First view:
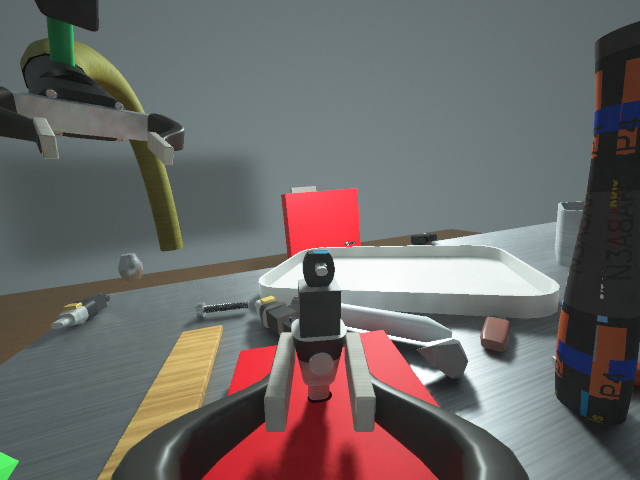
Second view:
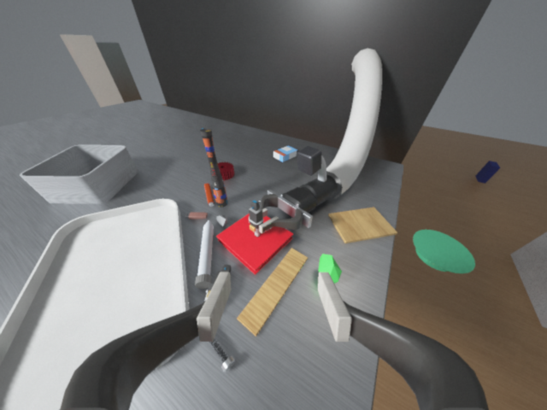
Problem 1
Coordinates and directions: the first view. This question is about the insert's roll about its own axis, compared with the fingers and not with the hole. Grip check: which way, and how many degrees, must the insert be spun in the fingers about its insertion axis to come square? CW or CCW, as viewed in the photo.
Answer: CW 7°
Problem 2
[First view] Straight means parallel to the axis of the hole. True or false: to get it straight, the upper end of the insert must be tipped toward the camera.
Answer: False
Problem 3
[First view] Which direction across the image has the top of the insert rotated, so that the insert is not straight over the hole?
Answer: Right
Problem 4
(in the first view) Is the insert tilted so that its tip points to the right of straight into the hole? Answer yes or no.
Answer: no
